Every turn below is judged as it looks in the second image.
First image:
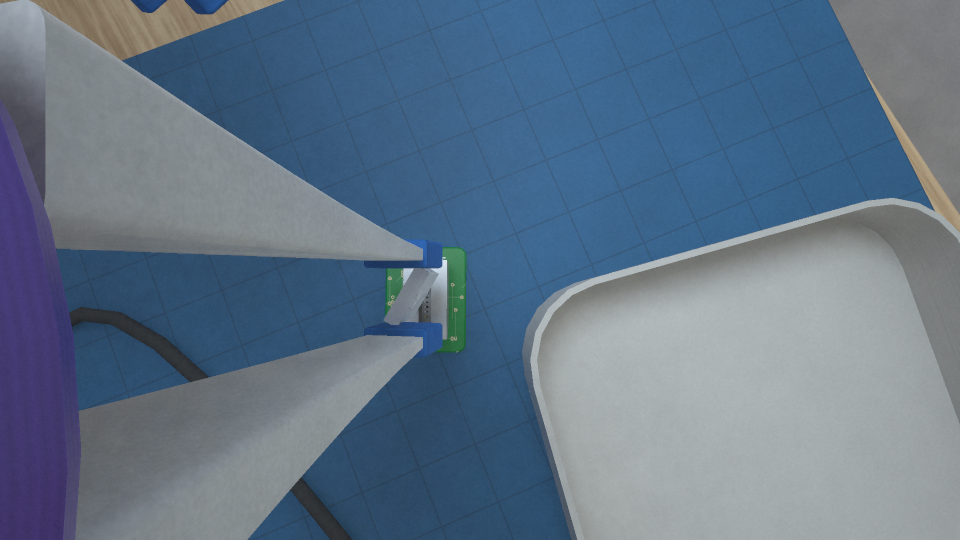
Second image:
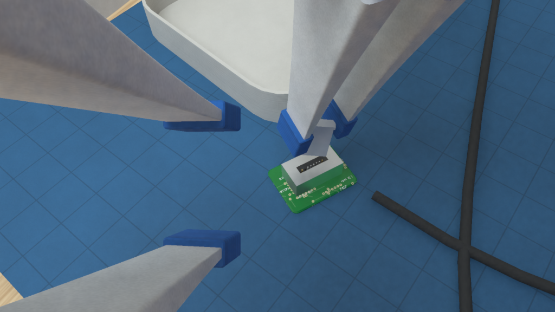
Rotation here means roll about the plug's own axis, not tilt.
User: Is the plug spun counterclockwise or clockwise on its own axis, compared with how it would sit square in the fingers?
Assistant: clockwise
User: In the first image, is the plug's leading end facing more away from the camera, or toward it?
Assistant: away
